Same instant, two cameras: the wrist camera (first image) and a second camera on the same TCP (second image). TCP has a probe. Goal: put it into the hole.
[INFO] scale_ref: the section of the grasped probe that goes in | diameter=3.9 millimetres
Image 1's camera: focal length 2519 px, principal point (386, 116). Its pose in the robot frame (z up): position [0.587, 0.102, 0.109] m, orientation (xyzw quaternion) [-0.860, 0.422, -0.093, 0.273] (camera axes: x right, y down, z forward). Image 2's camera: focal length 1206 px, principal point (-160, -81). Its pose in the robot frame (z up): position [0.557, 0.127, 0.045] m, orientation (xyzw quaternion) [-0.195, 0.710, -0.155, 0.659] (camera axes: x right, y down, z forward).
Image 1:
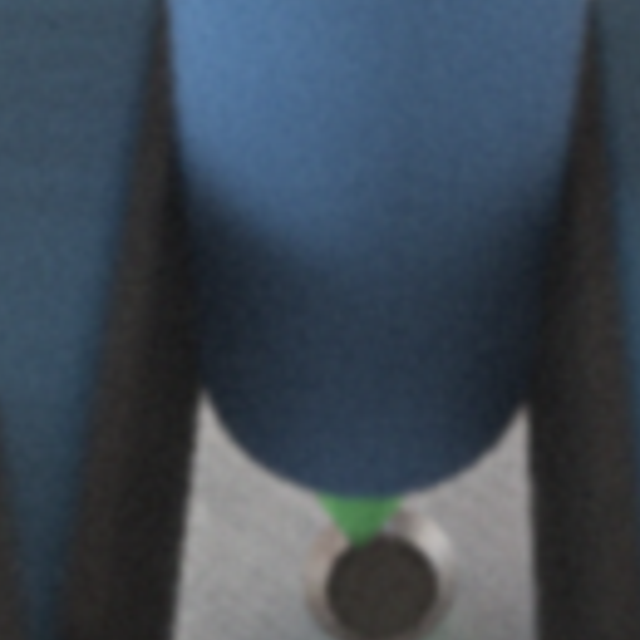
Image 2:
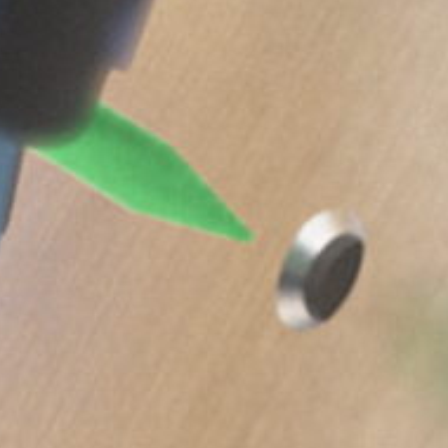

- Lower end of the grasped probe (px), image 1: (358, 543)

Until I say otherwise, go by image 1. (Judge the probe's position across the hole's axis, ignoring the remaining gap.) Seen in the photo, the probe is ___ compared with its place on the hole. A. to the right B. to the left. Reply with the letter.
B
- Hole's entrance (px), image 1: (380, 577)

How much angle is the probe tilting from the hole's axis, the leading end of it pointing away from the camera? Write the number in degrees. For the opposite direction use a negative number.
-1
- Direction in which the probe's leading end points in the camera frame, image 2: [0.85, 0.52, 0.00]
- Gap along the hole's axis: 4.3 mm
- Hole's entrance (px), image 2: (318, 268)
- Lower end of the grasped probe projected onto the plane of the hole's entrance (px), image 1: (366, 584)
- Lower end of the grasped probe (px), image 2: (249, 238)
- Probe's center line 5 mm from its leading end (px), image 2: (164, 185)
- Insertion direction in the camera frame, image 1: [0.07, 0.55, 0.83]

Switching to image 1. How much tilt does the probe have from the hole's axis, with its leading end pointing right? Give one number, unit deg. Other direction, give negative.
-6

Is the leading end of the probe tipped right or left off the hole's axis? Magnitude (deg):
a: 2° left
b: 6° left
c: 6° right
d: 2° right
b
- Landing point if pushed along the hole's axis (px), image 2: (321, 276)
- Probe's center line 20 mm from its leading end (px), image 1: (367, 287)

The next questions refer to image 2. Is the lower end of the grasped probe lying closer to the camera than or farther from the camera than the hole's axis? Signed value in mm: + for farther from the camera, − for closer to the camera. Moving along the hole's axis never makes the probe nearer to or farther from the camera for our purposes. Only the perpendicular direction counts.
-0.6
